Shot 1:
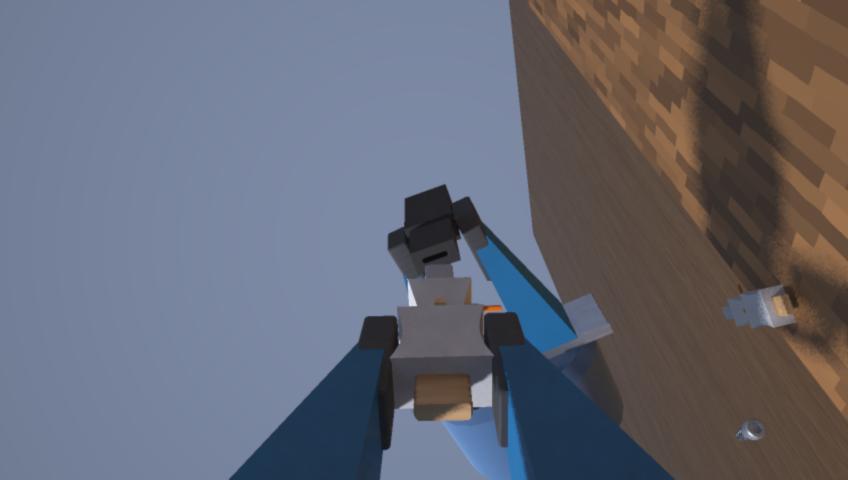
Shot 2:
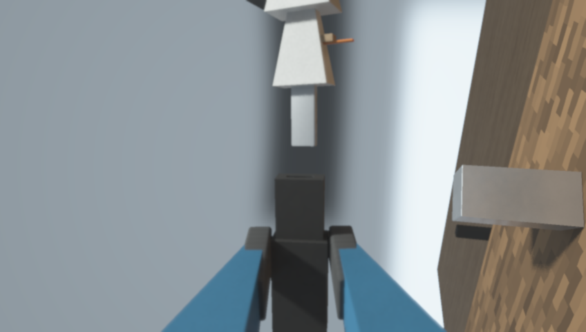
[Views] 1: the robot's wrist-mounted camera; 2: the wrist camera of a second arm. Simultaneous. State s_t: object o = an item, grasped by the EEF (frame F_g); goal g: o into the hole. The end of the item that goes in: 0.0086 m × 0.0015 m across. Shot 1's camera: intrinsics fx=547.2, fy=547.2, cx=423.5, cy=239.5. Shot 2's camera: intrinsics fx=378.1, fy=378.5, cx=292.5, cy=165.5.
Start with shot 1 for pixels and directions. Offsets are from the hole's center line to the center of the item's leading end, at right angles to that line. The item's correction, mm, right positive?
-0.9 mm
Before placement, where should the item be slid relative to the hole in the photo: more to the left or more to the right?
It should be slid more to the left.
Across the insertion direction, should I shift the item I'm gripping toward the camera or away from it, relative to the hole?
I should shift it away from the camera.
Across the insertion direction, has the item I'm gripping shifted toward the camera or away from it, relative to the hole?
It has shifted toward the camera.
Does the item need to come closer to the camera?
No.
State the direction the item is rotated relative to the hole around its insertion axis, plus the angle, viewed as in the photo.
clockwise, 18°
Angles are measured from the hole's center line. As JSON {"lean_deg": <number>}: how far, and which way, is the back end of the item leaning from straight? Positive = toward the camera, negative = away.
{"lean_deg": 5}
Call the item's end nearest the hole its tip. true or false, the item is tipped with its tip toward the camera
false
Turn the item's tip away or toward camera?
toward
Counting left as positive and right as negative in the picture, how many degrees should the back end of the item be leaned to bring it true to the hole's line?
-2°
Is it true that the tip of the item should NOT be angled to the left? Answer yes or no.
no
